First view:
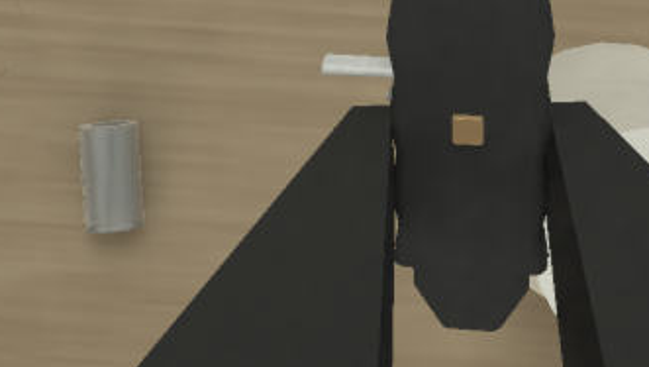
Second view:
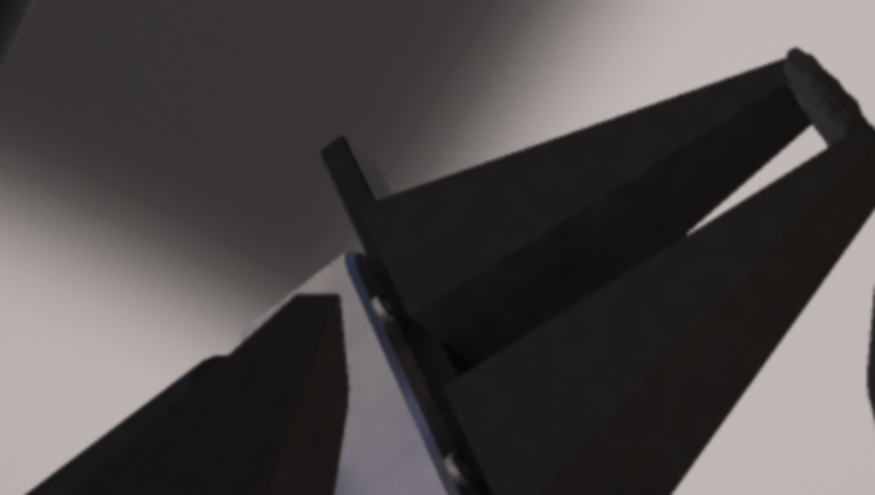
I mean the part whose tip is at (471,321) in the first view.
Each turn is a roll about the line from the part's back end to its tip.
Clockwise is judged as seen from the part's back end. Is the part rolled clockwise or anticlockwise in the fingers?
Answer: clockwise
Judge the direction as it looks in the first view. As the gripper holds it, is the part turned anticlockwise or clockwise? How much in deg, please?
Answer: clockwise, 8 degrees
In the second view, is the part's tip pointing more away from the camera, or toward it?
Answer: toward
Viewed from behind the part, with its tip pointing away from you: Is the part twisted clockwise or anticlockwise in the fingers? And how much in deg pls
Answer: clockwise, 8 degrees
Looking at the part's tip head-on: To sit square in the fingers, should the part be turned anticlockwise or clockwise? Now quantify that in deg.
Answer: clockwise, 8 degrees
